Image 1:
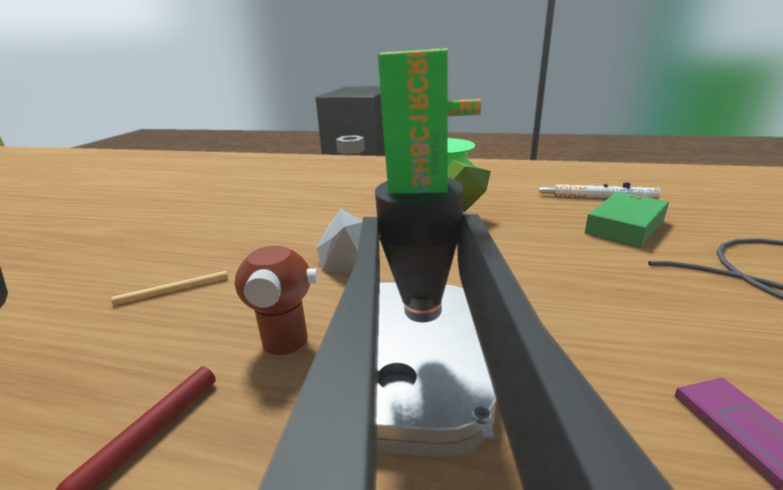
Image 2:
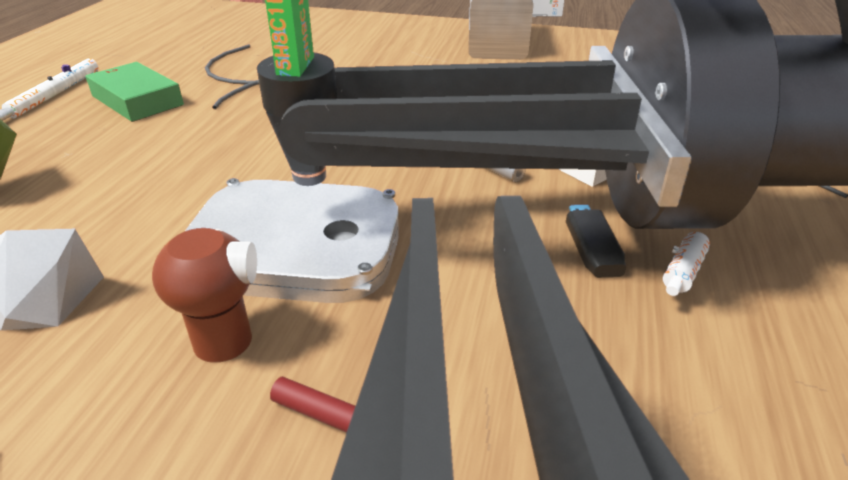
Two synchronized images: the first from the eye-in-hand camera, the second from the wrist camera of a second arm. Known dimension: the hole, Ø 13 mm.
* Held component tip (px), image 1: [423, 311]
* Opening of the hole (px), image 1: [396, 376]
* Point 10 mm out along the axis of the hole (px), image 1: [395, 351]
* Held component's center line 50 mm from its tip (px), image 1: [417, 159]
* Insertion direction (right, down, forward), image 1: [0.04, 0.89, 0.45]
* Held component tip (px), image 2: [309, 177]
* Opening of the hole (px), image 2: [341, 230]
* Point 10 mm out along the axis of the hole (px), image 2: [338, 207]
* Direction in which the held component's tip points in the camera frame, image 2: [-0.01, 0.79, 0.62]
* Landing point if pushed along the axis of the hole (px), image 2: [314, 215]
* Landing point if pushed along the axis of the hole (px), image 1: [423, 352]
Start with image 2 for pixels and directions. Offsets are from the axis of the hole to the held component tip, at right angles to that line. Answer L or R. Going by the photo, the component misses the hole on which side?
L
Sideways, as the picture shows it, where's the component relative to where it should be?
Too far left
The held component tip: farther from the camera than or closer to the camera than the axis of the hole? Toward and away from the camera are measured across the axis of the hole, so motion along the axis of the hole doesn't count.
Farther
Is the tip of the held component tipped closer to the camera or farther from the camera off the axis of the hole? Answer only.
Farther
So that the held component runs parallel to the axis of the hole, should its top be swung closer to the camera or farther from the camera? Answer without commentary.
Farther
